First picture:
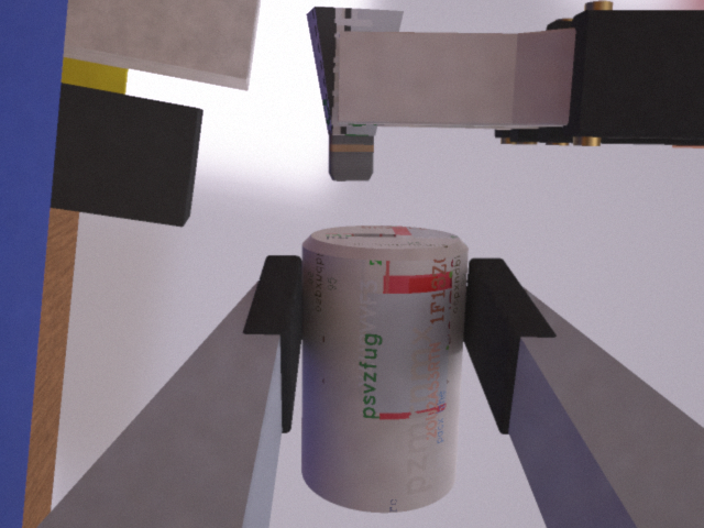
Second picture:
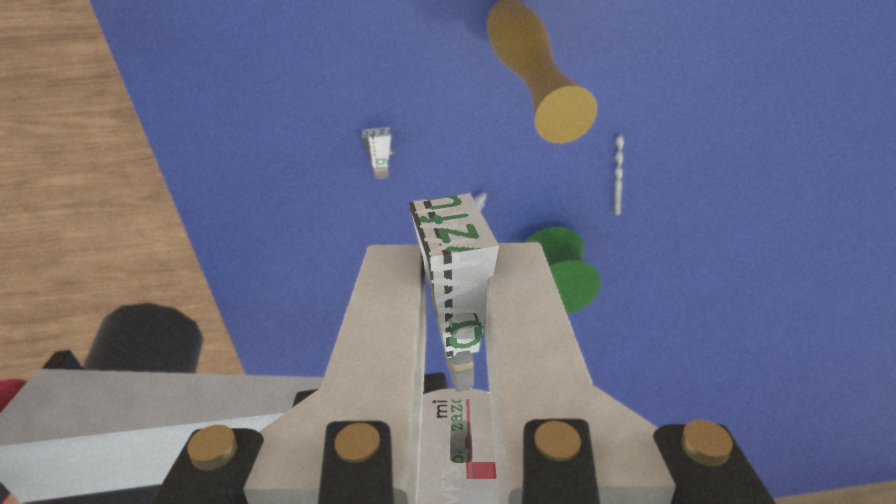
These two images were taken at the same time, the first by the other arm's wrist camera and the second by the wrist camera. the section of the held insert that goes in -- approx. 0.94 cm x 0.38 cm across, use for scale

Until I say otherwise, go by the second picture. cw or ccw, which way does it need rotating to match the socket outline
cw
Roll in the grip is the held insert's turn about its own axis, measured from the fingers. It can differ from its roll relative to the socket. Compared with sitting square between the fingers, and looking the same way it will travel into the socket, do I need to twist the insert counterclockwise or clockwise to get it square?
clockwise
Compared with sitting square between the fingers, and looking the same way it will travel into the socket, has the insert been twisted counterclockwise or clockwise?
counterclockwise
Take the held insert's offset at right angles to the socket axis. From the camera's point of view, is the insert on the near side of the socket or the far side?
The far side.
